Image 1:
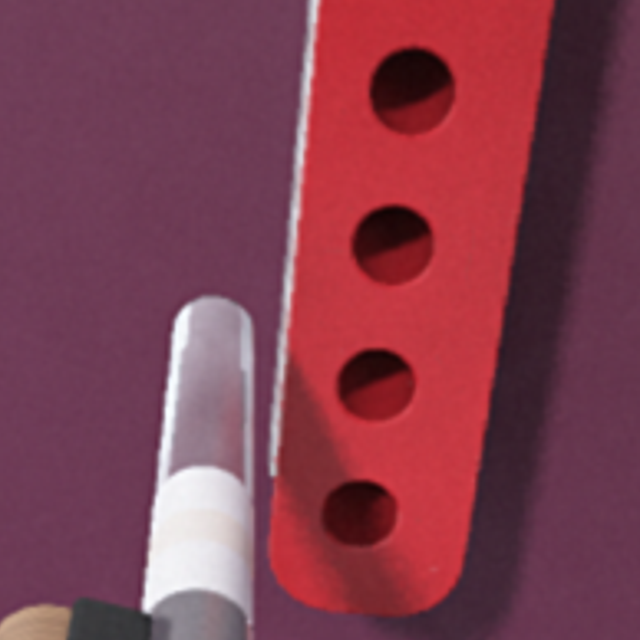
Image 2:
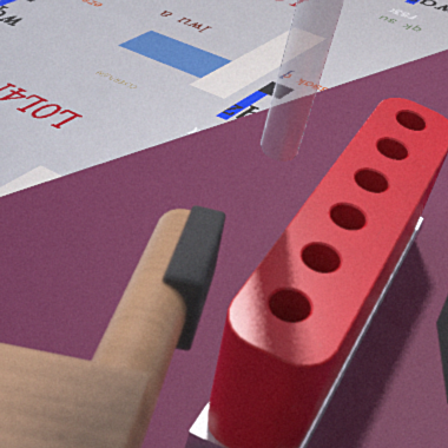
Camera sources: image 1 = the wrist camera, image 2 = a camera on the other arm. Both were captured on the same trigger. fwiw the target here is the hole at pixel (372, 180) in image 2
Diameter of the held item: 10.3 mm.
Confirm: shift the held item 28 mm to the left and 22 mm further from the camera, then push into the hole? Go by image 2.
No. That move goes the wrong way. Tilt the held item's rear end 2° to the left, pivoting on its tip. Shift the held item 28 mm to the right and 22 mm further from the camera. Then guide it straight in.
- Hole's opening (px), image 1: (412,93)
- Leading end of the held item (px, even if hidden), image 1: (214,332)
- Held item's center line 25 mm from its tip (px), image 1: (209,409)
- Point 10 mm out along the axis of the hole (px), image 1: (414,113)
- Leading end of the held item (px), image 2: (278,149)
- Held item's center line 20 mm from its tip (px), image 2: (295,89)
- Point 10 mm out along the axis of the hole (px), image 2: (380,155)
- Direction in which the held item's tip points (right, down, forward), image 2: [-0.31, 0.64, 0.70]
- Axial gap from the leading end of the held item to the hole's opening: 18 mm
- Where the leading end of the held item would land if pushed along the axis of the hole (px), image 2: (267,197)
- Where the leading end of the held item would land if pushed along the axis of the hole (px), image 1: (222,286)
